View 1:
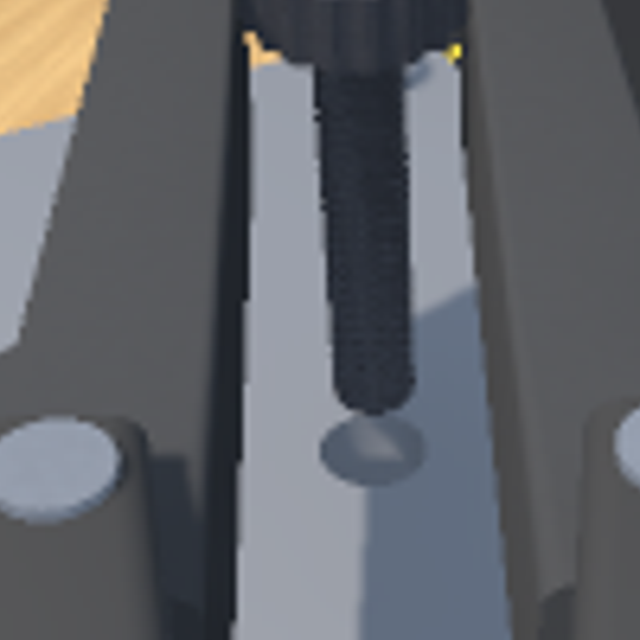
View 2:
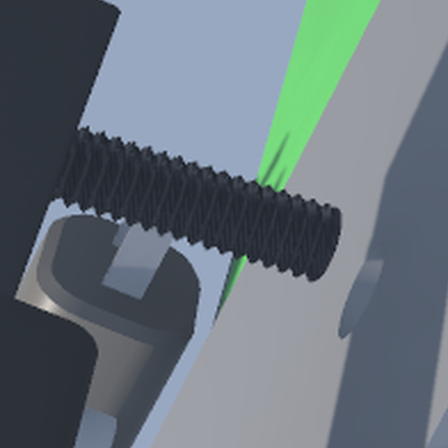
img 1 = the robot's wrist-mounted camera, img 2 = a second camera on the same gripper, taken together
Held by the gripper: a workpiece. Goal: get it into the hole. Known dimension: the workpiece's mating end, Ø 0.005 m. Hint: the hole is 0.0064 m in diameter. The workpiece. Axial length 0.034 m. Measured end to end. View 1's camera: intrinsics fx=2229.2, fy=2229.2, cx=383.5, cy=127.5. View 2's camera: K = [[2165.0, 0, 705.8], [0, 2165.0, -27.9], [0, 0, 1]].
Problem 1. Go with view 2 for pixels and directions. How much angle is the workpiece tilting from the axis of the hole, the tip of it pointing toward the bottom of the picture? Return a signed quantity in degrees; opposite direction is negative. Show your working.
Tip at (327, 245)
10 mm back along its center line: (173, 196)
If it were straight, that would be at (177, 181)
The difference has a component of 15.5 px toward the bottom of the picture
At about 16.83 px/mm, that's 15.5 / 16.83 = 0.9 mm
Its back end leans asin(0.9 / 10) = 5° that way, so its tip points toward the top of the picture
Answer: -5
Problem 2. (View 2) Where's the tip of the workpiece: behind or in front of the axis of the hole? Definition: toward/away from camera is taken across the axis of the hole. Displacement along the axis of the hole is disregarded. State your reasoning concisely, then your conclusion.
View 2: tip at (327, 245), hole at (361, 290)
View 1: tip at (374, 387), hole at (373, 449)
Let g be the gap along the axis, d the offset away from view 2's camera, and s the offset downward in view 2
s ≈ -1.7 mm
In view 2 it looks 3.1 mm out along the axis: 0.98 g + 0.21 d = 3.1
In view 1 it looks 0.1 mm across the axis (right is positive): -0.67 d - 0.74 s = 0.1
Solving: g = 2.8 mm, d = 1.7 mm
Answer: Behind
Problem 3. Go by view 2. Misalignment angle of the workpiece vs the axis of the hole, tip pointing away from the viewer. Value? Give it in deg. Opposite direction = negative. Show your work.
If it were straight, the workpiece would be seen about 79° from end-on
It's seen about 74° from end-on
Its back end leans 79 - 74 = 5° toward the viewer, so its tip points away from the viewer
Answer: 5
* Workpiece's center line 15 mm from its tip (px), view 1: (365, 202)
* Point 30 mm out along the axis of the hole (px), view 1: (361, 15)
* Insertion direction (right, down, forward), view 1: [0.02, 0.83, 0.56]
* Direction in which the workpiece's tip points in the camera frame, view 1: [0.03, 0.76, 0.65]
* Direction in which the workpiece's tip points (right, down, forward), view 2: [0.86, 0.34, 0.38]
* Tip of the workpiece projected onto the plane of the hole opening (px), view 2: (367, 262)
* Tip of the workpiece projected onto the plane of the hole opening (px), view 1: (375, 422)
